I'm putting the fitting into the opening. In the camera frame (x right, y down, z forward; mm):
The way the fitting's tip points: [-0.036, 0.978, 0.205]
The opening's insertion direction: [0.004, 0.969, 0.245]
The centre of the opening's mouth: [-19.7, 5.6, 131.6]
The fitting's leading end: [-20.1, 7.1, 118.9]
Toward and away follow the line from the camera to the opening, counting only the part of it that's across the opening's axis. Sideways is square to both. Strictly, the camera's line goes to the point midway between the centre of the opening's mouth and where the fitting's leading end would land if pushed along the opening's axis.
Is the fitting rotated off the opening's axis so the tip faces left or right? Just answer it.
Left
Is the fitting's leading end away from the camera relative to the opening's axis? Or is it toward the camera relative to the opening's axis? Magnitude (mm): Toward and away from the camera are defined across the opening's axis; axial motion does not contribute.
Toward, 12.4 mm
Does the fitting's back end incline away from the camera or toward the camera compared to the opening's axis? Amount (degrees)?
Away, 2°
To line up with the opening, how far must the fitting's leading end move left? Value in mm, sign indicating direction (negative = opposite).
-2.6
